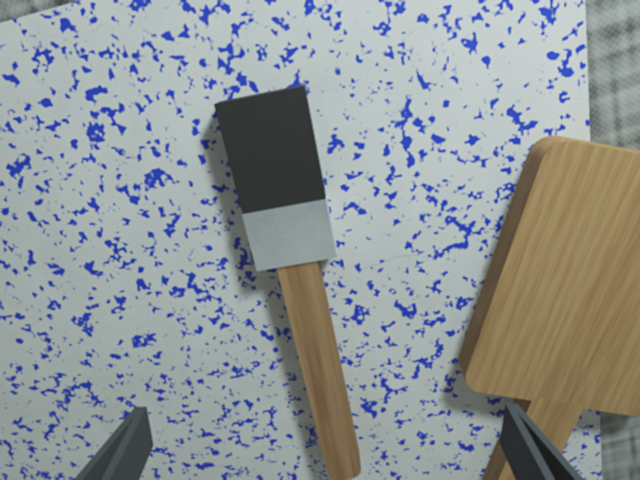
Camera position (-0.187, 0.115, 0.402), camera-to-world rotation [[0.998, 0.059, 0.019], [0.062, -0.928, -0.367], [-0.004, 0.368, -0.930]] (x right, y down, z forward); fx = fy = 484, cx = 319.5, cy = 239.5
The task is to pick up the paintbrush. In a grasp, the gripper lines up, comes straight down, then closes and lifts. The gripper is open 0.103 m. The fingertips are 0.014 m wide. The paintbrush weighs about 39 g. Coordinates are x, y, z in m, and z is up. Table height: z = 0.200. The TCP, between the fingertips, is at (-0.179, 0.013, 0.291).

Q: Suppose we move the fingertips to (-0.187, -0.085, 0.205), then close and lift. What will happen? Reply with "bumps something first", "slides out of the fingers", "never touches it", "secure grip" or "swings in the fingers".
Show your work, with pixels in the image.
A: Open fingertips: (202, 453) and (396, 452)
Their height above the table: 0.005 m
Way in: clear.
The fingers overlap it by 0.007 m from their tips.
Width at the pads: 0.017 m
Once gripped, the pads press on it head-on.
Weight: about 39 g
Center of mass: (302, 282), 0.103 m horizontally from the middle of where it's gripped
The pads can hold that.
Answer: secure grip

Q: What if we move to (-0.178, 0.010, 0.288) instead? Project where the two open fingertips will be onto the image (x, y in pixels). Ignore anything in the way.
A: (158, 427) and (502, 424)
